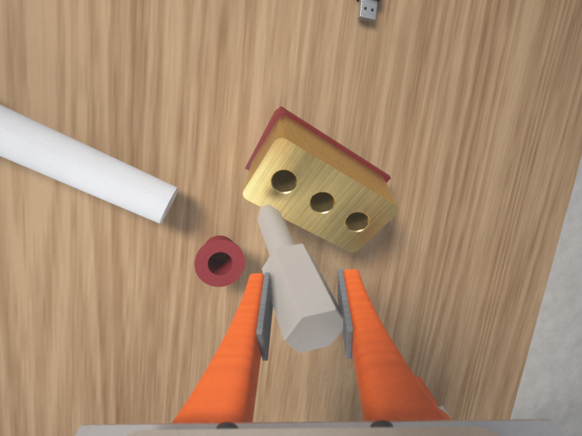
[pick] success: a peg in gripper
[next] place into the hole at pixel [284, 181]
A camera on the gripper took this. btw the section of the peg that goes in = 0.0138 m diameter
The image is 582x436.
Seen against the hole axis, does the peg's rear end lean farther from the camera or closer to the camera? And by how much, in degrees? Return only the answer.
Closer, 4 deg

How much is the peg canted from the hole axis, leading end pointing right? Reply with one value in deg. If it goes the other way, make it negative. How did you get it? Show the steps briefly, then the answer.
Leading end at (266, 210)
50 mm back along its center line: (289, 267)
If it were straight, that would be at (257, 273)
The difference has a component of 31.7 px right
At about 2.18 px/mm, that's 31.7 / 2.18 = 14.5 mm
Its rear end leans asin(14.5 / 50) = 17° that way, so its leading end points left
=> -17

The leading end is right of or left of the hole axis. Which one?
Left

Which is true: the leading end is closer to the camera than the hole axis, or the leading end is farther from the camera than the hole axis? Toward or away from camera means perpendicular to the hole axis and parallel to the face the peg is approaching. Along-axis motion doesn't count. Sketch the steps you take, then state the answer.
Leading end at (266, 210), hole at (284, 181)
Gap along the axis ≈ 10.0 mm
Pushed straight in, it lands at (267, 201)
Its miss has a component of 21.5 px farther from the camera
Scale that way ≈ 1.41 px/mm
Offset = 21.5 / 1.41 = 15.2 mm
=> Farther

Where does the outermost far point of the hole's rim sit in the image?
(282, 192)

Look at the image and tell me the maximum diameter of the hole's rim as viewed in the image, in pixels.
26 px

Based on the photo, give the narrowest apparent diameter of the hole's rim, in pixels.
22 px

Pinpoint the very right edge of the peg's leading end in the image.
(273, 210)

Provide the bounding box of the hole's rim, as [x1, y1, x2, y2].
[271, 170, 296, 192]

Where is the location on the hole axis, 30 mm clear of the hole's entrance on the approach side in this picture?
(281, 210)

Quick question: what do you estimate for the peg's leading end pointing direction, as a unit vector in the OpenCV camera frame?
[-0.28, -0.54, 0.80]

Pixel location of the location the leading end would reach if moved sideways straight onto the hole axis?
(283, 190)
